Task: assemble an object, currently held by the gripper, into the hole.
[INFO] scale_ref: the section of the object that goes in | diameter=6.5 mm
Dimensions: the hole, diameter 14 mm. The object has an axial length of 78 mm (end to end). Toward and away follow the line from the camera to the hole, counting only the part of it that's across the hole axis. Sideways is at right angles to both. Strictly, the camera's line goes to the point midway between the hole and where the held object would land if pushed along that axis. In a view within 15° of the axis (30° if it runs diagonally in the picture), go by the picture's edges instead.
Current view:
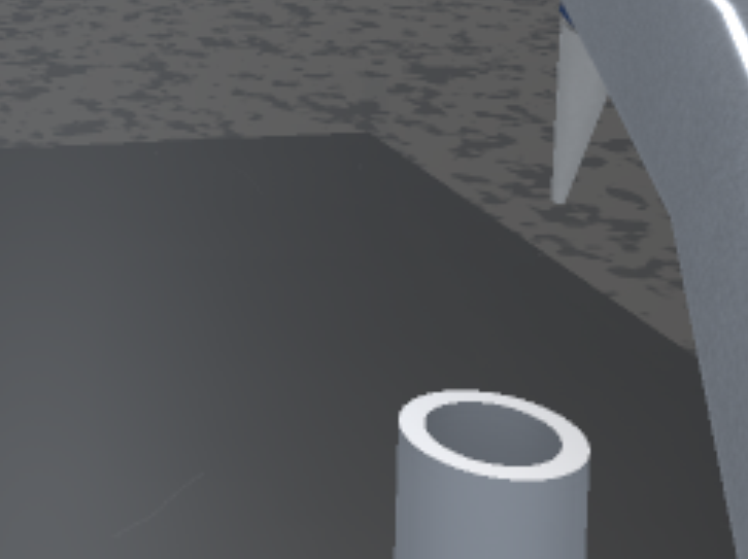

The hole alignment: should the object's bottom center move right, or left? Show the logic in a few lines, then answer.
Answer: Bottom at [558, 200], hole at [492, 432]
Gap along the axis ≈ 27.7 mm
Pushed straight in, it lands at [547, 457]
Its miss has a component of 57.0 px right
Scale that way ≈ 10.25 px/mm
Offset = 57.0 / 10.25 = 5.6 mm
=> left
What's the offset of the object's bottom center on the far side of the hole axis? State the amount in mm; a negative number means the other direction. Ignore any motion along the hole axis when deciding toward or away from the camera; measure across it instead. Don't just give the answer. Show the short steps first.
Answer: Bottom at [558, 200], hole at [492, 432]
Gap along the axis ≈ 27.7 mm
Pushed straight in, it lands at [547, 457]
Its miss has a component of 15.0 px to the near side
Scale that way ≈ 4.43 px/mm
Offset = 15.0 / 4.43 = 3.4 mm
=> -3.4
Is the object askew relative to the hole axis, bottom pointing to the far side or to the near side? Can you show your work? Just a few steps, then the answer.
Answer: If it were straight, the object would be seen about 72° from end-on
It's seen about 60° from end-on
Its tail end leans 72 - 60 = 12° to the near side, so its bottom points to the far side
=> far side
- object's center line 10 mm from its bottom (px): [576, 115]
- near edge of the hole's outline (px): [490, 463]
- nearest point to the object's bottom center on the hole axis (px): [501, 183]
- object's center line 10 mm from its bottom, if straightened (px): [561, 105]
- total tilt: 15 deg
